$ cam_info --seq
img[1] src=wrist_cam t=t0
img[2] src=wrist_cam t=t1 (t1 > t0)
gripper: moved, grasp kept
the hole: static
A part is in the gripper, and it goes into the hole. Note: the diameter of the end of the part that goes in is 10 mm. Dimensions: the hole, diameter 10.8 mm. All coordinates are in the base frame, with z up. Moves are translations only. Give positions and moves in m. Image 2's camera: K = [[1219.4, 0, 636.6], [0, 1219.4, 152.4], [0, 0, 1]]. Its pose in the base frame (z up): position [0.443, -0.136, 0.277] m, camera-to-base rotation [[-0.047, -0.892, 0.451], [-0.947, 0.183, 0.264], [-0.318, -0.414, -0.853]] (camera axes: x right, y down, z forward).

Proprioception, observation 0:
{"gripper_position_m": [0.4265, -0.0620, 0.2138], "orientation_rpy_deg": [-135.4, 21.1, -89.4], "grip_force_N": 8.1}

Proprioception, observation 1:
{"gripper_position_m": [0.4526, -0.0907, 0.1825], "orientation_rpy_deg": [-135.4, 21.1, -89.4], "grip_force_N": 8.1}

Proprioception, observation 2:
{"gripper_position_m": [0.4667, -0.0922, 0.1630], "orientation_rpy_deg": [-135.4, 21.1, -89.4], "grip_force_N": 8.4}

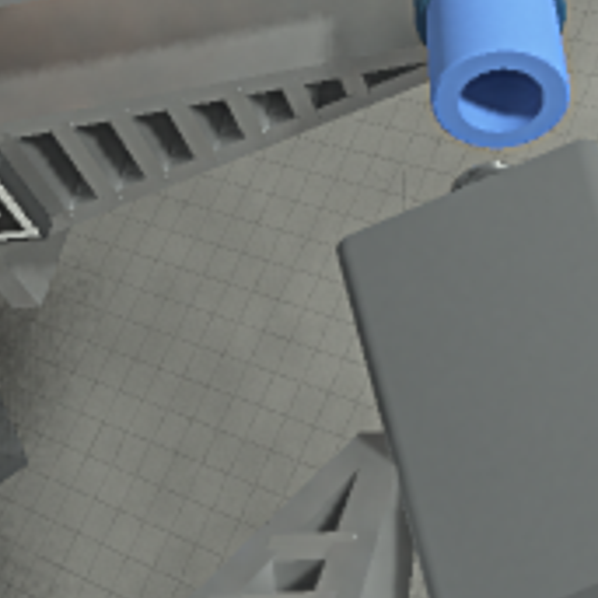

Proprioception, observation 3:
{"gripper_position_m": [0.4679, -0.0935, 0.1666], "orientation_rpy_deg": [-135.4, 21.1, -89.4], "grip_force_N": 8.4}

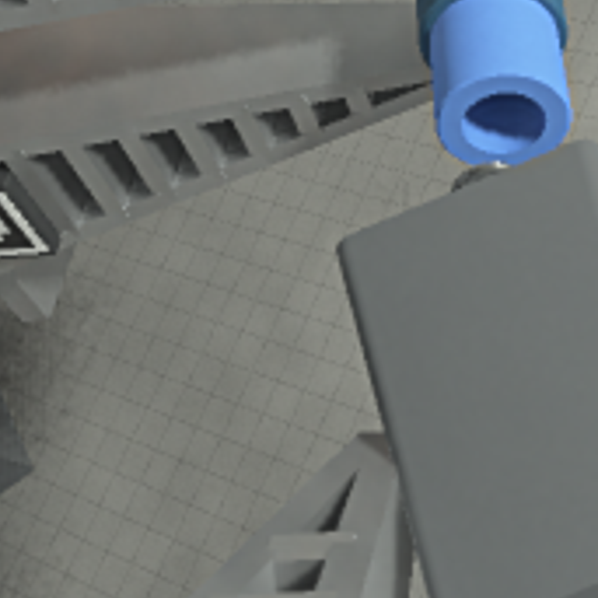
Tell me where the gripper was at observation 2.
[0.4667, -0.0922, 0.1630]

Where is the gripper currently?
[0.4679, -0.0935, 0.1666]
